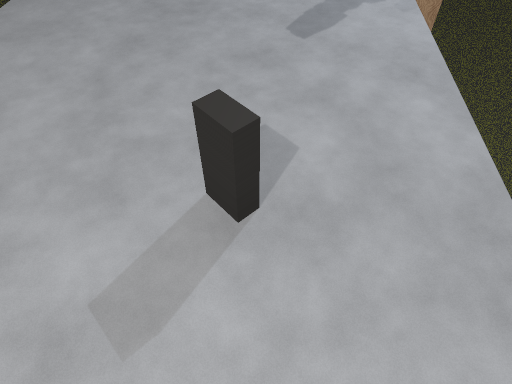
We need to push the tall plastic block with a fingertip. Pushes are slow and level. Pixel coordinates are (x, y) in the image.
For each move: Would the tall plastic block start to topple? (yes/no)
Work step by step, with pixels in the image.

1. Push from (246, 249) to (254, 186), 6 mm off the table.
Center of mass: (229, 160)
The push is 6 mm up, and the edge of the base is 19 mm past the center of mass.
Tipping takes table friction over about 3.2, and most tables have less.
Answer: no
